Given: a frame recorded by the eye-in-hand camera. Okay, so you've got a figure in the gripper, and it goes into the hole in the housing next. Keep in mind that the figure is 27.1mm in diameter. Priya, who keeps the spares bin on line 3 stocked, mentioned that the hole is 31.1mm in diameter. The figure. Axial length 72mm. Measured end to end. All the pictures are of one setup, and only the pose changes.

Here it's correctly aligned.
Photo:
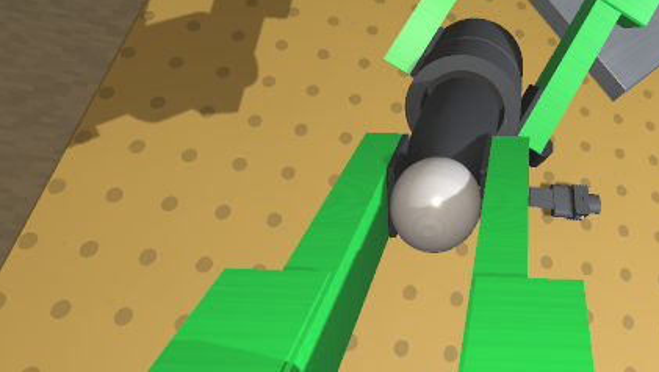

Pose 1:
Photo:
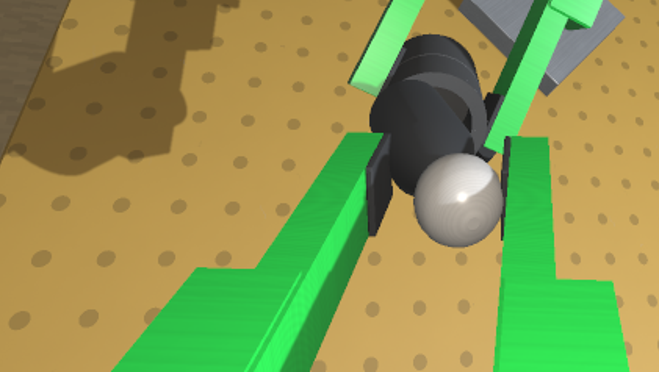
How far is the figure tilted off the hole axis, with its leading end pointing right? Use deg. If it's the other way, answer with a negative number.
-15

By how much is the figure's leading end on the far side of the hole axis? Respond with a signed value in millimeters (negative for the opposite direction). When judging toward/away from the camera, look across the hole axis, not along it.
-9.1

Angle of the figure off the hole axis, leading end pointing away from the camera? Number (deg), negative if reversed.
1

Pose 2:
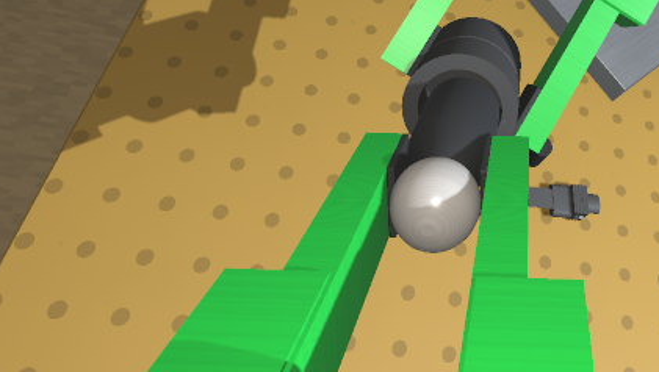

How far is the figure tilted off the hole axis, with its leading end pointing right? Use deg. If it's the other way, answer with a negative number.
0

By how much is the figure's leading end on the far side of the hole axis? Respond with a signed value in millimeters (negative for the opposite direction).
0.4

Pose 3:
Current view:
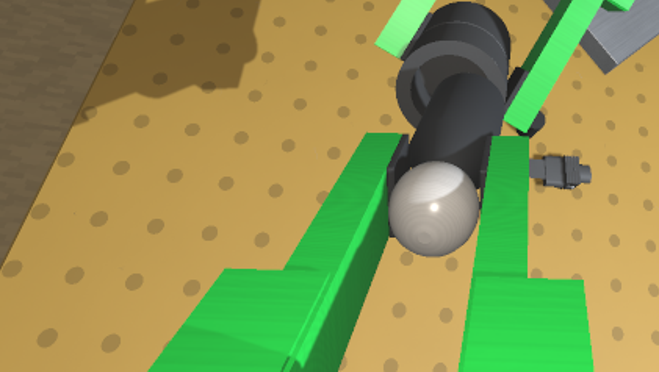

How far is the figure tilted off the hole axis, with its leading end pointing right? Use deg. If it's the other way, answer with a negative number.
2

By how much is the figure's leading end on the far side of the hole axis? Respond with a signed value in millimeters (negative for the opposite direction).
-2.4

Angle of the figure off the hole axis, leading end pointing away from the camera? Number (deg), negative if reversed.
-1

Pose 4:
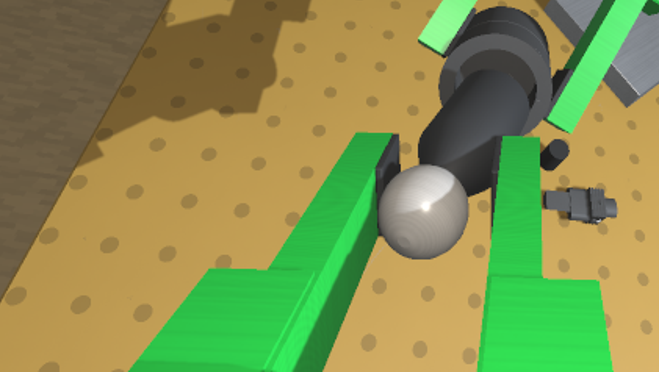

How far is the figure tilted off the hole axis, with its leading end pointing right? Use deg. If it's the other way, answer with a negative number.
13

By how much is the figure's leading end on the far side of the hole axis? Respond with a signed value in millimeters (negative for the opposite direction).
2.0

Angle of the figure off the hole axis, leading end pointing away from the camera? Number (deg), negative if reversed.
-12

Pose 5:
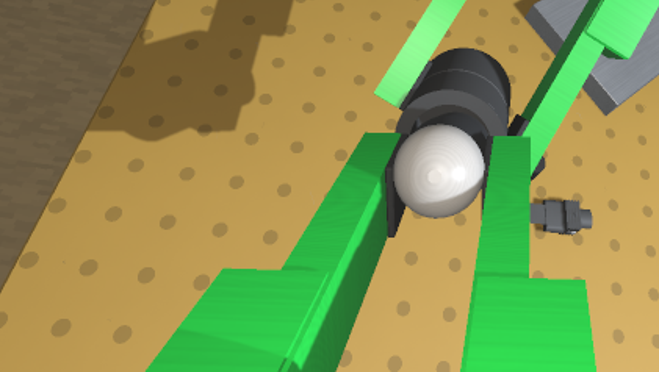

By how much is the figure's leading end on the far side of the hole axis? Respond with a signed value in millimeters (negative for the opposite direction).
-1.7

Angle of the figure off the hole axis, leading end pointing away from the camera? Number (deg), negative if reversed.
22
